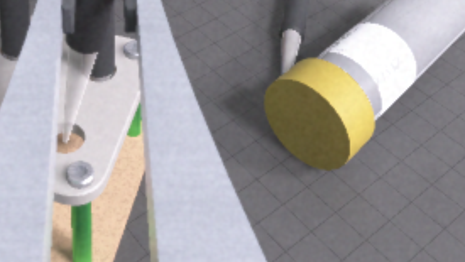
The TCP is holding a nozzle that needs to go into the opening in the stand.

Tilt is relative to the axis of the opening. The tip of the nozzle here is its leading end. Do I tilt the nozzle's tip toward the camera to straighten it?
Yes.
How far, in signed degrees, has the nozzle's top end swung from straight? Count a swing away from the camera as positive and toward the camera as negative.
-3°
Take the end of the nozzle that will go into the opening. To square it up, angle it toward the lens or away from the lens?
Toward the lens
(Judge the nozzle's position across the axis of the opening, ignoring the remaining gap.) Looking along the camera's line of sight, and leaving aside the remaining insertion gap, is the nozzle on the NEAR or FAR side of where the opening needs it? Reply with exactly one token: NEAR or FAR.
NEAR
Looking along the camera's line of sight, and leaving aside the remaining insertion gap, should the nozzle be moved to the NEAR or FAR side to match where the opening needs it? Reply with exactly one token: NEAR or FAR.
FAR
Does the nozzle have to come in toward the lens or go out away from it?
out
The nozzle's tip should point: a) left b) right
b
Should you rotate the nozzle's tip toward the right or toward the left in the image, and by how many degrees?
Toward the right, 9°
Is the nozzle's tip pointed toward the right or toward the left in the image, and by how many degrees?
Toward the left, 9°
